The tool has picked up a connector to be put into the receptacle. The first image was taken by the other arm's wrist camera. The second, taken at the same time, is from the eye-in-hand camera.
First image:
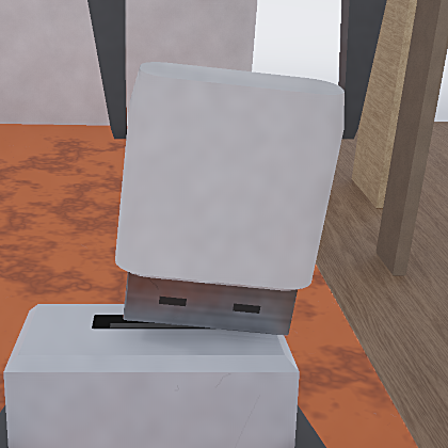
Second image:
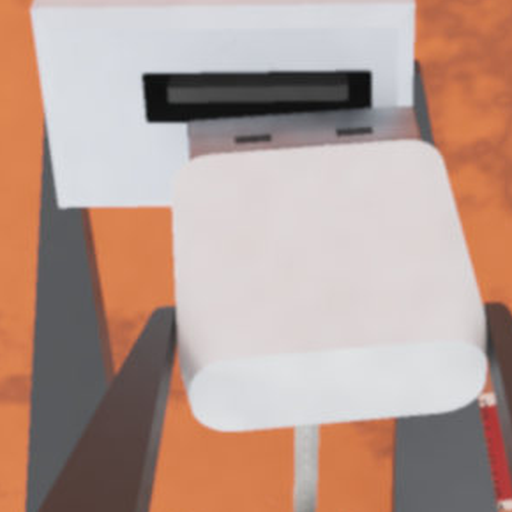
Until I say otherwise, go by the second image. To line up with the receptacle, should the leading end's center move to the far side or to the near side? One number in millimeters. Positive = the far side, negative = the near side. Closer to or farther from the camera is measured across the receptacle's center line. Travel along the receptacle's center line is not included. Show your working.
The second image: leading end at (300, 133), receptacle at (257, 97)
The first image: leading end at (205, 319), receptacle at (173, 321)
Let g be the gap along the axis, d the offset away from the second image's camera, and s the offset to the right in the second image
s ≈ 6.2 mm
In the second image it looks 4.7 mm out along the axis: 0.51 g + 0.86 d - 0.03 s = 4.7
In the first image it looks 0.5 mm out along the axis: 0.94 g - 0.34 d - 0.01 s = 0.5
Solving: g = 2.2 mm, d = 4.4 mm
Answer: -4.4
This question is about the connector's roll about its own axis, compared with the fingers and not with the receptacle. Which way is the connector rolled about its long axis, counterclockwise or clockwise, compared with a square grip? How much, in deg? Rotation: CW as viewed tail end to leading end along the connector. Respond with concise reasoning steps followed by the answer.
Across its leading end, its midline runs from (188, 142) to (411, 125)
Square in the fingers, that would run from (188, 142) to (411, 124)
So it's rolled about 0°
Answer: 0 degrees
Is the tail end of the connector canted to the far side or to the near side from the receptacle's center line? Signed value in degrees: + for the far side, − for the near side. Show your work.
If it were straight, the connector would be seen about 32° from end-on
It's seen about 40° from end-on
Its tail end leans 40 - 32 = 8° to the far side, so its leading end points to the near side
Answer: +8
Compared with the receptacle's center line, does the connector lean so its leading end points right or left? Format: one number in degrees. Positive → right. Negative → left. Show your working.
Leading end at (300, 133)
30 mm back along its center line: (324, 287)
If it were straight, that would be at (298, 263)
The difference has a component of 27.6 px right
At about 8.12 px/mm, that's 27.6 / 8.12 = 3.4 mm
Its tail end leans asin(3.4 / 30) = 7° that way, so its leading end points left
Answer: -7
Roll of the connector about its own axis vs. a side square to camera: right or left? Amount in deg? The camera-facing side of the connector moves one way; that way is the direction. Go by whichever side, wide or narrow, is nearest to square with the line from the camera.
6 degrees right
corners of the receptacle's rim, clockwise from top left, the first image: (94, 314), (251, 314), (256, 328), (91, 328)
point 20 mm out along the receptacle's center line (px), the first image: (174, 223)
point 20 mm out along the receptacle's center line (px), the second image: (252, 175)
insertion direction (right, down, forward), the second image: [0.00, -0.54, 0.84]
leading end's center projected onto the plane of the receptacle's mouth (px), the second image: (300, 125)
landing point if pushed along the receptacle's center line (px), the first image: (204, 329)
